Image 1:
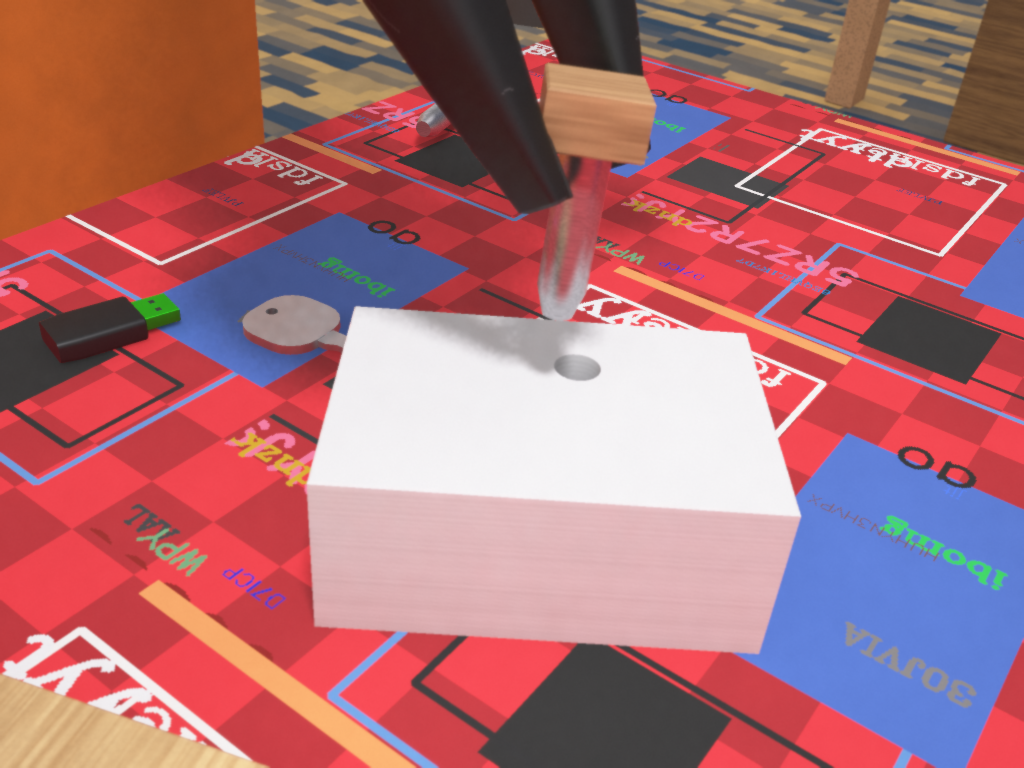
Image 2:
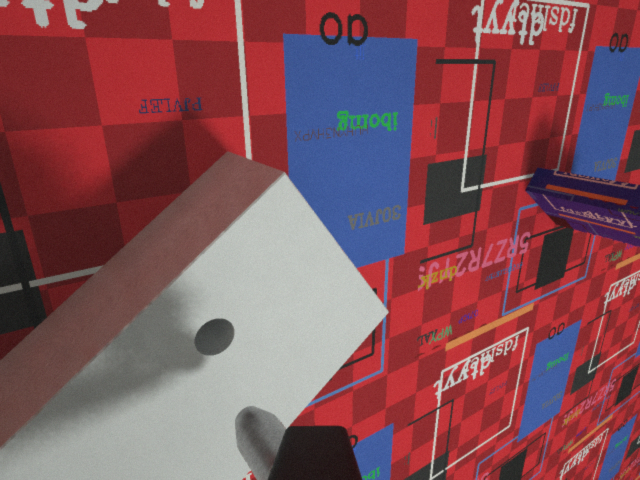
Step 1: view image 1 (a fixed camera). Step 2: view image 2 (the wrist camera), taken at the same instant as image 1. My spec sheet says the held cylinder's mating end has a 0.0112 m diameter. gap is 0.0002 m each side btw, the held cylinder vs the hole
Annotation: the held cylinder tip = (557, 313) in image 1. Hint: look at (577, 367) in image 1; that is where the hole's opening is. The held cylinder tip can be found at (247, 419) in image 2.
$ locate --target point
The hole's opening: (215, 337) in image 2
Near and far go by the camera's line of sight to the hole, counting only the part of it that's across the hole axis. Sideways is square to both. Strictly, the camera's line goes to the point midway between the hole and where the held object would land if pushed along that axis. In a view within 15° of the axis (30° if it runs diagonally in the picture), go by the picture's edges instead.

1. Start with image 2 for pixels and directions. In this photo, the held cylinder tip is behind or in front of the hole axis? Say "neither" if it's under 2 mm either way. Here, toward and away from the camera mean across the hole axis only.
behind

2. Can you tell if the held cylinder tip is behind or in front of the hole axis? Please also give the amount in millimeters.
11.4 mm behind

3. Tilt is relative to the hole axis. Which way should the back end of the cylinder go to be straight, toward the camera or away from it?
Away from the camera, by 6.5°.
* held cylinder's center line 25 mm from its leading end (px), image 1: (575, 209)
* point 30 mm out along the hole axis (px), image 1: (591, 259)
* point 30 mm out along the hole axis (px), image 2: (260, 401)
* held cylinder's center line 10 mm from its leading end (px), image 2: (264, 442)
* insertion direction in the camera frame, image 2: [-0.53, -0.29, 0.80]
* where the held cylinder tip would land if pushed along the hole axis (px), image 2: (219, 373)
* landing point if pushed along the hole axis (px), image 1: (548, 389)
